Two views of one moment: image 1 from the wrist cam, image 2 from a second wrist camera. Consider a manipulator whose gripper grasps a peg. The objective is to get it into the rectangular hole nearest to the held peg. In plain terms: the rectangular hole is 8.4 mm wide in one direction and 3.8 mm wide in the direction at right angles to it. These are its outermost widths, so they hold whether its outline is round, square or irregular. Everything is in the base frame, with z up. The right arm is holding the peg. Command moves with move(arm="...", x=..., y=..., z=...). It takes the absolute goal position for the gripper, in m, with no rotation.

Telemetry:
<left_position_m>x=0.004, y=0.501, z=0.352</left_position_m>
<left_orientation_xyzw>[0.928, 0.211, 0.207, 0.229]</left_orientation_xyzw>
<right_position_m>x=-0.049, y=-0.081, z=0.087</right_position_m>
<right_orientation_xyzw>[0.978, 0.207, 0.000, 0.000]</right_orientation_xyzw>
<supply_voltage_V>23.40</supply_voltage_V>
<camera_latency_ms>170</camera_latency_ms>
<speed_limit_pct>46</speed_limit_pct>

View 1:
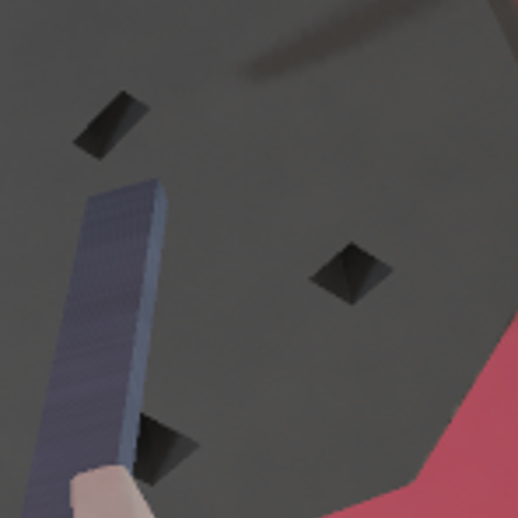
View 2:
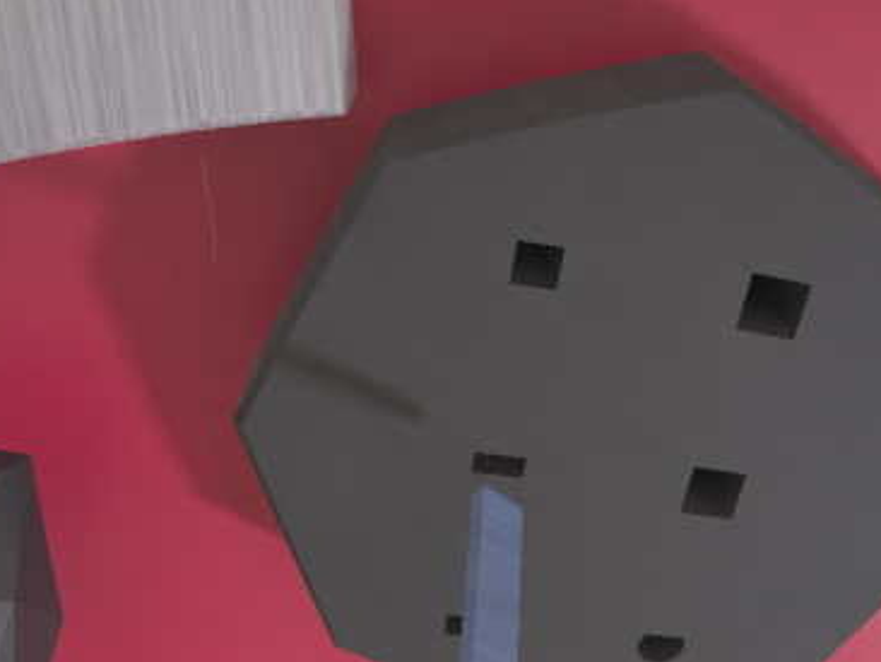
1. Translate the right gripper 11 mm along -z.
move(arm="right", x=-0.049, y=-0.081, z=0.076)
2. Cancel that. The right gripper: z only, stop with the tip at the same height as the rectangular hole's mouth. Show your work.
Now at x=-0.049, y=-0.081, z=0.087
Move by x=0.000, y=0.000, z=-0.012
x: -0.049 + 0.000 = -0.049
y: -0.081 + 0.000 = -0.081
z: 0.087 - 0.012 = 0.075
Answer: move(arm="right", x=-0.049, y=-0.081, z=0.075)
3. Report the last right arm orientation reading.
[0.978, 0.207, 0.000, 0.000]
